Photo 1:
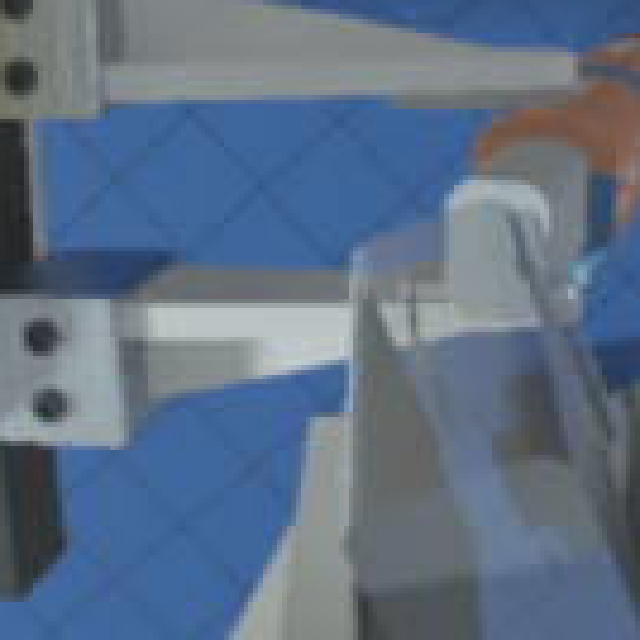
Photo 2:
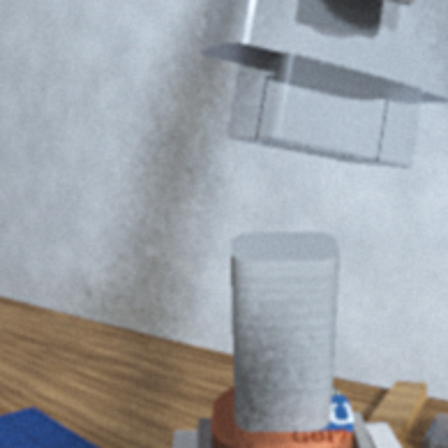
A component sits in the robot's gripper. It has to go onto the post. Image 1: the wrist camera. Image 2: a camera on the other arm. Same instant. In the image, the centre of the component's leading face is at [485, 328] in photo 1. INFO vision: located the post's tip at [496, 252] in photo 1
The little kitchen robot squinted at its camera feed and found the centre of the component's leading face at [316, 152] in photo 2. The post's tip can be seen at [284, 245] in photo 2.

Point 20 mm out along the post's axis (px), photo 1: [440, 314]
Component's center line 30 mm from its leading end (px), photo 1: [520, 555]
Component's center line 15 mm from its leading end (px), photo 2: [337, 24]
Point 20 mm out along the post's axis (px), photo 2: [284, 71]
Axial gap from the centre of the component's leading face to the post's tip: 11 mm
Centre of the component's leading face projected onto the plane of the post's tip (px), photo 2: [314, 241]
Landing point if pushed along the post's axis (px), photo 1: [511, 294]

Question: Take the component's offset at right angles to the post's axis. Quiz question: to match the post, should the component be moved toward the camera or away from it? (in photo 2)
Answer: Toward it

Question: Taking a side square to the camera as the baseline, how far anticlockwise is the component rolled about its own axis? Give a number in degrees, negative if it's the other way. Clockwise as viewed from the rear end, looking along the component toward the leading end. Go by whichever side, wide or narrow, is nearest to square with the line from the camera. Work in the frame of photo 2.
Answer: 27.0

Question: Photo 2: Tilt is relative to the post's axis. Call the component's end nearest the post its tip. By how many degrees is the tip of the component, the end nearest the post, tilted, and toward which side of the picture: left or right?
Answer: 9.2° to the left

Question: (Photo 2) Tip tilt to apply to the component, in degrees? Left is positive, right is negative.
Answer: -9.2°

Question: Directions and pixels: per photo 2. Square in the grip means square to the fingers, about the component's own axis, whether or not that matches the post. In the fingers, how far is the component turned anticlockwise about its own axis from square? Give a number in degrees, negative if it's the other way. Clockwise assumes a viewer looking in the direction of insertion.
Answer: 20.2

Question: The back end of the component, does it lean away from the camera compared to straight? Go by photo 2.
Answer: Yes

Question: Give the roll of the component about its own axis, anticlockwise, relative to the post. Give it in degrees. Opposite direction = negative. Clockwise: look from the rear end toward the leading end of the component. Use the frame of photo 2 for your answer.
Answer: 20.2

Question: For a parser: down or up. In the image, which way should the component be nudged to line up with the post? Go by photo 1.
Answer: up

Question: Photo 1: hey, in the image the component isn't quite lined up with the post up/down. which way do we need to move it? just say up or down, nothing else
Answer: up
